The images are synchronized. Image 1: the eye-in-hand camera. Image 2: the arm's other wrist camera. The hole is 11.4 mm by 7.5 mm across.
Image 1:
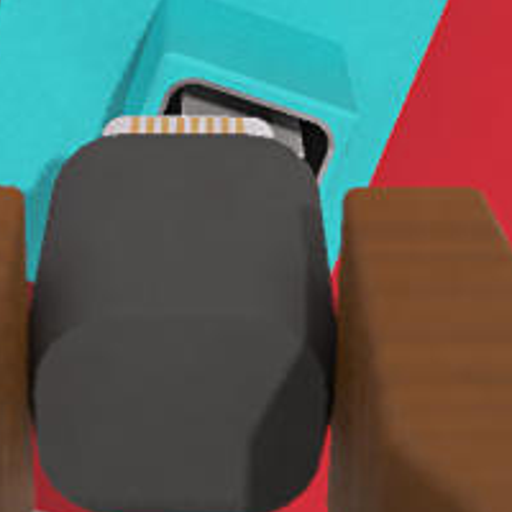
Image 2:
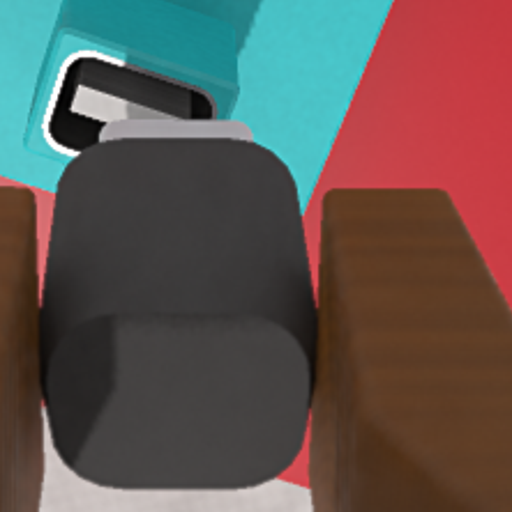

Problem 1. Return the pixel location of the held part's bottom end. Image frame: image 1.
(187, 167)
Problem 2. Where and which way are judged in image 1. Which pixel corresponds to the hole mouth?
(238, 152)
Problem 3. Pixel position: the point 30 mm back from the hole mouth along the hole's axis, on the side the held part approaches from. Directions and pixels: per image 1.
(249, 348)
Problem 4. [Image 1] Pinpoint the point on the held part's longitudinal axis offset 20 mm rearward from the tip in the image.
(183, 292)
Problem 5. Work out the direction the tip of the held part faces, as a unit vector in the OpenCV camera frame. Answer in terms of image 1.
[0.04, -0.48, 0.87]
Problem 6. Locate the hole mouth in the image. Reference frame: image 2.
(130, 119)
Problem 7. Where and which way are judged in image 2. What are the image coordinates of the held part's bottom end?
(175, 165)
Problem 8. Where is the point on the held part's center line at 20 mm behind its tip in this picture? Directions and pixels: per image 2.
(176, 283)
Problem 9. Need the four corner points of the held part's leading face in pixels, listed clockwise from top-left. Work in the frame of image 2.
(98, 118), (253, 118), (250, 210), (99, 210)
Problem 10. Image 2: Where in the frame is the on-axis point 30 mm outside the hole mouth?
(116, 287)
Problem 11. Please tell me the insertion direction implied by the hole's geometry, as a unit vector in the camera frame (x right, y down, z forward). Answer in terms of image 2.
[0.03, -0.49, 0.87]
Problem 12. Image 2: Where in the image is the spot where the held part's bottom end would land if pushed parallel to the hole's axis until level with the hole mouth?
(176, 136)
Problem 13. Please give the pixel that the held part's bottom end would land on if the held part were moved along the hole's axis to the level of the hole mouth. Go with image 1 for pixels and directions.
(187, 134)
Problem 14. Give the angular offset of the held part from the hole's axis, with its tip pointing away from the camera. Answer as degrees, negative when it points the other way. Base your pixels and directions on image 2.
-0.7
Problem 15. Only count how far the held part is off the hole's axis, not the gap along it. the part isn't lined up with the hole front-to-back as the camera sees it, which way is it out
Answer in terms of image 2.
back, away from the camera
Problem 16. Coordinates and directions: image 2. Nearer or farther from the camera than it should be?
farther
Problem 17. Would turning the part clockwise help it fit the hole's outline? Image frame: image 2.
Yes.
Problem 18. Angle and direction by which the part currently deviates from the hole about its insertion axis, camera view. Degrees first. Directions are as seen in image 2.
19.0° counterclockwise
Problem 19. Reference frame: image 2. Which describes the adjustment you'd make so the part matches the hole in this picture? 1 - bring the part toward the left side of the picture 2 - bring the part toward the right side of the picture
1
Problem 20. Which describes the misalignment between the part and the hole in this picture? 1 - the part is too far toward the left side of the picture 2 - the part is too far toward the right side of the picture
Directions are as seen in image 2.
2
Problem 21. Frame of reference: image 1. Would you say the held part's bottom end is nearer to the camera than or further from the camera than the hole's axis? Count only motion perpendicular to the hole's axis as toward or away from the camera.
nearer
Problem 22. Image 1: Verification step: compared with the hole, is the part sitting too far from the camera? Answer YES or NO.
NO
